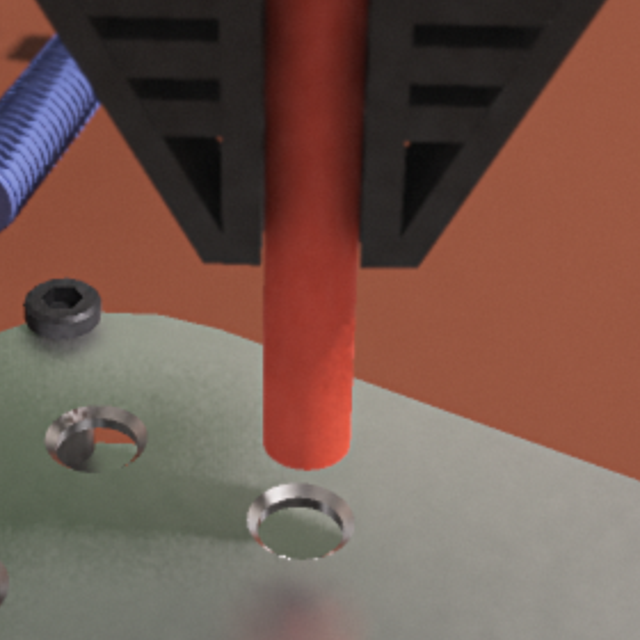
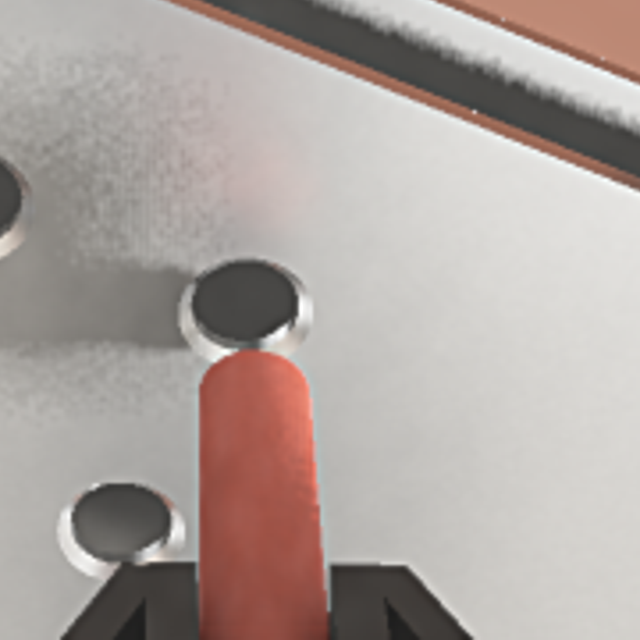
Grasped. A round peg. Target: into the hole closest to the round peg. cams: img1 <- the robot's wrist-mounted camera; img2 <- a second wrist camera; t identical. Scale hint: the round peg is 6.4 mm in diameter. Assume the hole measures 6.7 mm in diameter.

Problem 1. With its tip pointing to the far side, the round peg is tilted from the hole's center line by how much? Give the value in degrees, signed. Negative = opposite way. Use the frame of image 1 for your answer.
-1
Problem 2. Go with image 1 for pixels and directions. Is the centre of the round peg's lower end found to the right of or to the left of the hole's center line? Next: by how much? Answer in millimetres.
0.0 mm
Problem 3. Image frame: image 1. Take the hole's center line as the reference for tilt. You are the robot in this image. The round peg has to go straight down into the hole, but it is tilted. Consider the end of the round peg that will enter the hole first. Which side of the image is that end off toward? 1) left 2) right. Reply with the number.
2
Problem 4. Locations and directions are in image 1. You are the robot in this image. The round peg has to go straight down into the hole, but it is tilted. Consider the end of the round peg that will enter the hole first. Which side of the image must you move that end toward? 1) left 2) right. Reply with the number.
1
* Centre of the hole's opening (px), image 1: [301, 520]
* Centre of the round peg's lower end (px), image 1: [306, 441]
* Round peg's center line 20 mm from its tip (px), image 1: [311, 209]
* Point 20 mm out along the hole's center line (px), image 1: [315, 308]
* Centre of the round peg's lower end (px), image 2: [253, 396]
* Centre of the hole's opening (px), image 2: [245, 314]
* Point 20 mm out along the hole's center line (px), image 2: [268, 545]
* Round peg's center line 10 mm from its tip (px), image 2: [259, 514]
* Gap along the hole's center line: 7.9 mm
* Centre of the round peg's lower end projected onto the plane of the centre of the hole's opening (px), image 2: [245, 313]
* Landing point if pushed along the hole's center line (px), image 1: [301, 520]
